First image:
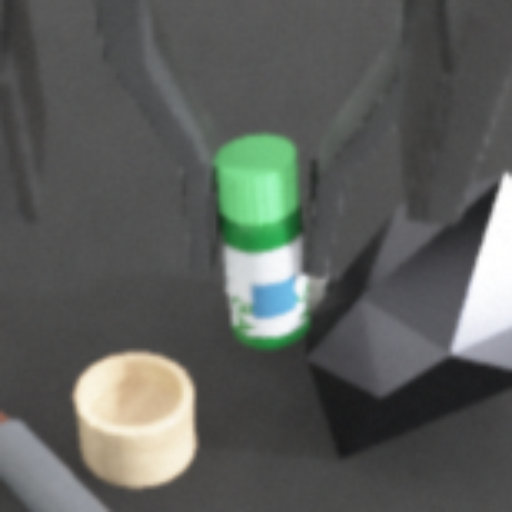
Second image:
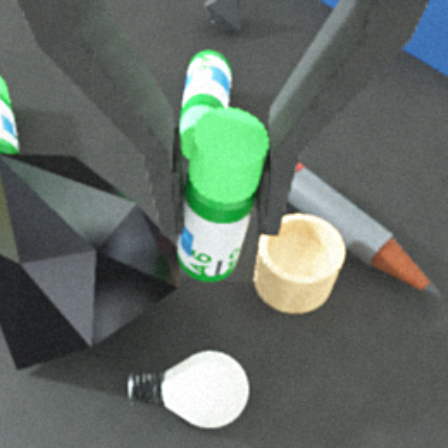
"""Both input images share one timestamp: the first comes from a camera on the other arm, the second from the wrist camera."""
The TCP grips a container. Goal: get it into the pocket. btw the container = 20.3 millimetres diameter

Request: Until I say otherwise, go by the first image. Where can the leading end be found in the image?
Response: (271, 330)
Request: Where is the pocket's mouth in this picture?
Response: (133, 392)
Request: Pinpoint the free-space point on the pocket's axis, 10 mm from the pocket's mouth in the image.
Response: (131, 363)
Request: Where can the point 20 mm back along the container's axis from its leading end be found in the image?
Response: (265, 265)
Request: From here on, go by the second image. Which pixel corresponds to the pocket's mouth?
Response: (302, 247)
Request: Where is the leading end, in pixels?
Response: (206, 259)
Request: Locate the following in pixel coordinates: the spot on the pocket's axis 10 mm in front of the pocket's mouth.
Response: (307, 227)
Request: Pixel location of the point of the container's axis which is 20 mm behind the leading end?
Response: (214, 219)
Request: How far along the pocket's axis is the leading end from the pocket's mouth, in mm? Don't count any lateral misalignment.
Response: 10.7 mm
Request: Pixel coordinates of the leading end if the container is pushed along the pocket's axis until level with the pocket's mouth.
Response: (206, 279)
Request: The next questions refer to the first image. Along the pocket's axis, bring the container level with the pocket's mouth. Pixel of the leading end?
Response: (270, 361)
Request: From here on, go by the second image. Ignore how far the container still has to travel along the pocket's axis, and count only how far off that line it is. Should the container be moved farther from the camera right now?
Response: Yes
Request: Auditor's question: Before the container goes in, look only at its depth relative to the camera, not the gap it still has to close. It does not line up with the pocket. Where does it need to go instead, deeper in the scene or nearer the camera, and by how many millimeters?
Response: Deeper in the scene, 20.7 mm
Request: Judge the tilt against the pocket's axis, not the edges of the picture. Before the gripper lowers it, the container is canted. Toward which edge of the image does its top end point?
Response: Right
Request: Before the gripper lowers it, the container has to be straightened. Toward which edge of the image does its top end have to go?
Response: Left
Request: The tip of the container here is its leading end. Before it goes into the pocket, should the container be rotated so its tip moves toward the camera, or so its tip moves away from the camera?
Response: It should be rotated so its tip moves toward the camera.
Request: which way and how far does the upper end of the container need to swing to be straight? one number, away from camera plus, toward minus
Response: +2°
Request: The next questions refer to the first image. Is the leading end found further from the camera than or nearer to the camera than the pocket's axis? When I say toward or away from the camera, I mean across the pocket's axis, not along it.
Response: Further
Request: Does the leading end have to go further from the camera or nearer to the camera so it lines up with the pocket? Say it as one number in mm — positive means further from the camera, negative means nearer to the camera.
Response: -11.3
